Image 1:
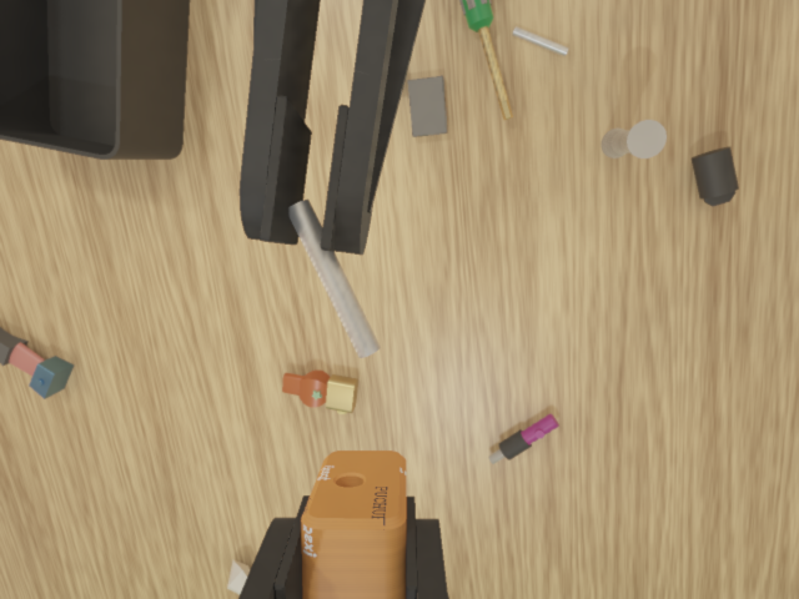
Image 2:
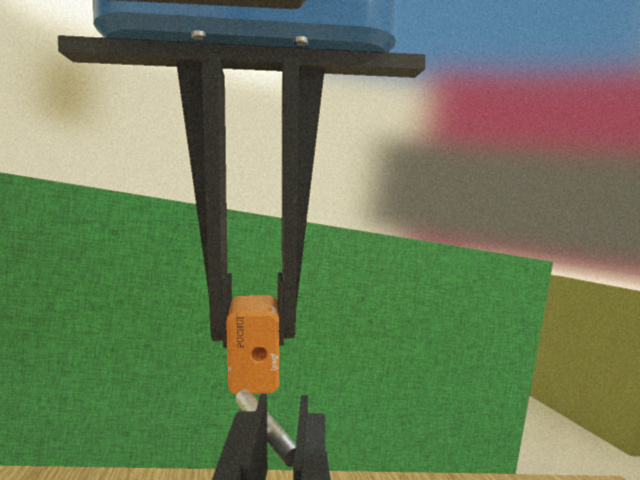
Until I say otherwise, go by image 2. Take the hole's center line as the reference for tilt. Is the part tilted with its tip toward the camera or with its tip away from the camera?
It's tilted 6° with its tip away from the camera.

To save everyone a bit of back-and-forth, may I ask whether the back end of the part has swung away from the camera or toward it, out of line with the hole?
Toward

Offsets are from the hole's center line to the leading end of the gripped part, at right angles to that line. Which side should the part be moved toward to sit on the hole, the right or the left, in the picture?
right

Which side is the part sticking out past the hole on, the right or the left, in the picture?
left

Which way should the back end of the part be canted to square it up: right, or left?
It should be canted left.

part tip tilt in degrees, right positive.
-25
